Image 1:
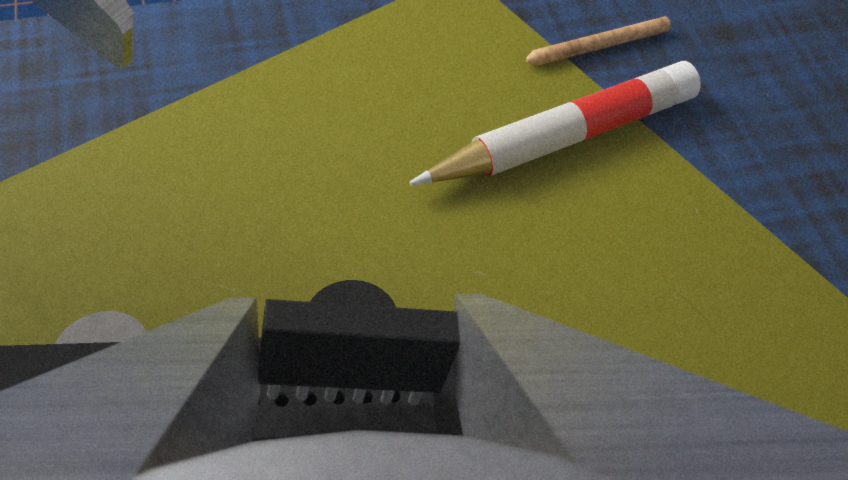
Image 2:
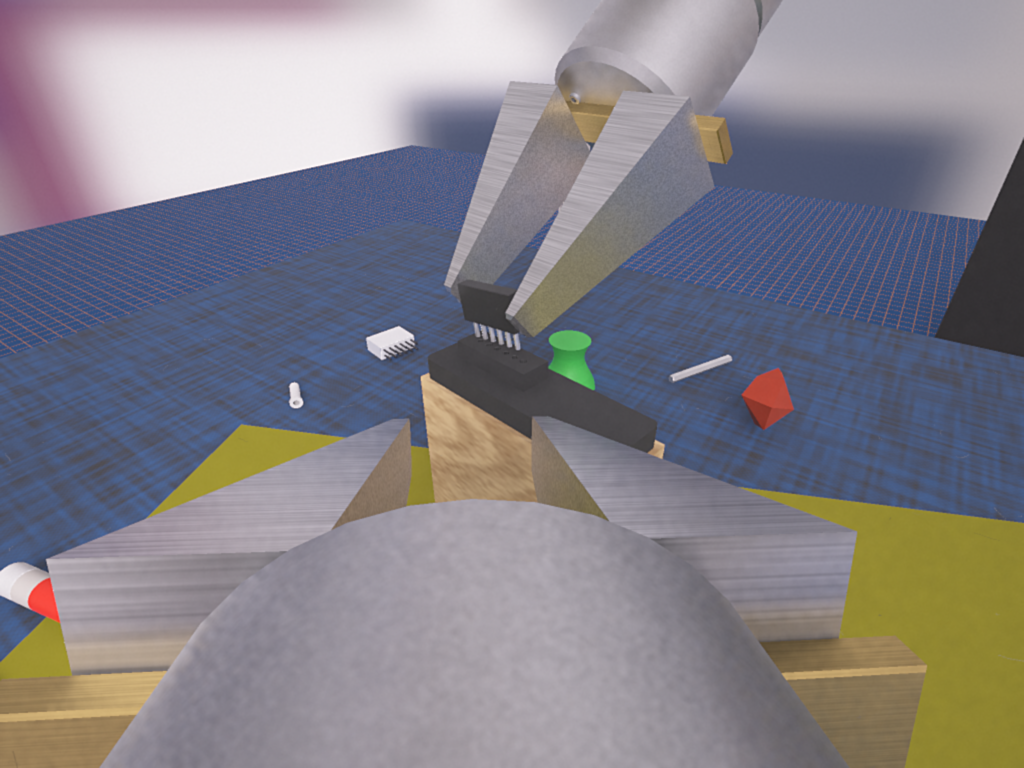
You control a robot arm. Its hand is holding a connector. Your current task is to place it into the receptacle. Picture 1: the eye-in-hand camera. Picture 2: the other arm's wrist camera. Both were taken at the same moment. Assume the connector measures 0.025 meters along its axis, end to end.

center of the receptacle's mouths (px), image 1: x=324, y=398
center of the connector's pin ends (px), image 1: x=344, y=397
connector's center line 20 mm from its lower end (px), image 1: x=360, y=336
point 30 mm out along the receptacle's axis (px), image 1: x=318, y=312
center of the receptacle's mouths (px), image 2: x=501, y=350
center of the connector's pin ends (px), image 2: x=497, y=342
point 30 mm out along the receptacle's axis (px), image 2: x=500, y=283
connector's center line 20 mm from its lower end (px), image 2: x=489, y=297
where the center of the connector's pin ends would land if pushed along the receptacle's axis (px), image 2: x=497, y=346
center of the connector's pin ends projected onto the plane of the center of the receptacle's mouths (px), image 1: x=344, y=403

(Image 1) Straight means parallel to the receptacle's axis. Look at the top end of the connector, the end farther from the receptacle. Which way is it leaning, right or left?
Right

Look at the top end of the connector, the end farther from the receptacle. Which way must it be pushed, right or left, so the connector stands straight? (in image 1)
Left

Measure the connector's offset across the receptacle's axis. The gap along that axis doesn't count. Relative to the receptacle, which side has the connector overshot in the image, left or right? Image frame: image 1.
Right

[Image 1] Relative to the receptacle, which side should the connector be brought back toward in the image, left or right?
Left

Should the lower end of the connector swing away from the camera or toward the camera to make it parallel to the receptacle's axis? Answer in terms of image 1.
away

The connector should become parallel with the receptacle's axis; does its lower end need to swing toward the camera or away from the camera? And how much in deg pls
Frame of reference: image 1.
away, 3 degrees

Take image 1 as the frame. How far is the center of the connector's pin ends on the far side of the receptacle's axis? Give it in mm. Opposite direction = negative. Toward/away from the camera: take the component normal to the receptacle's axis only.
-1.2

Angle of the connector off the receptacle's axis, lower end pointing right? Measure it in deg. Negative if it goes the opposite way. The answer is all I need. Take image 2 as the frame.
8

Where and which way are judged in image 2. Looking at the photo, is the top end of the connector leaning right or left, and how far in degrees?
Left, 8°
